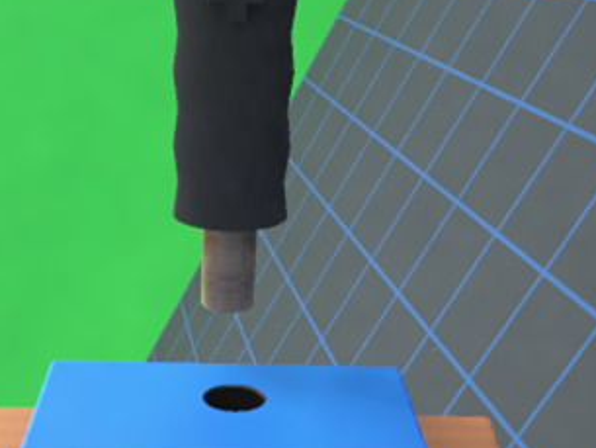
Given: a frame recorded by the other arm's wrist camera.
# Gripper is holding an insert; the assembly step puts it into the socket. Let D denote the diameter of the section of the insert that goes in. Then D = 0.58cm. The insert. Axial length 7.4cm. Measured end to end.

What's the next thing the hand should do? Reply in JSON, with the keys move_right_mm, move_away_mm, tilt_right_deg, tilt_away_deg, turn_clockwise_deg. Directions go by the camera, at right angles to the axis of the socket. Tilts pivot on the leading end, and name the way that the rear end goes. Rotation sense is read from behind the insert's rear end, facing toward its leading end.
{"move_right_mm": 1.0, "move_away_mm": -11.5, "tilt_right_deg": 0, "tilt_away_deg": 0, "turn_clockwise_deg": 0}

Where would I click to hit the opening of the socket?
(234,397)

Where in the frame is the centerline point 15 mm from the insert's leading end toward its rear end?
(231,164)

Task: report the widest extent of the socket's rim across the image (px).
59

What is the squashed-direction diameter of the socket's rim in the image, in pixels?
26

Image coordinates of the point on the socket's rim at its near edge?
(234,411)

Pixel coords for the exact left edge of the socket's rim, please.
(204,397)

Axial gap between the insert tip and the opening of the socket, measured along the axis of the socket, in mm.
5.7 mm

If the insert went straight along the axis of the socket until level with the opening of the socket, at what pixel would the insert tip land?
(226,352)

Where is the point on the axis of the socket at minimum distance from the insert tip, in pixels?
(236,345)

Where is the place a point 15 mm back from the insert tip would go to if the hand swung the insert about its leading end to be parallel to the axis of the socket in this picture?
(231,164)
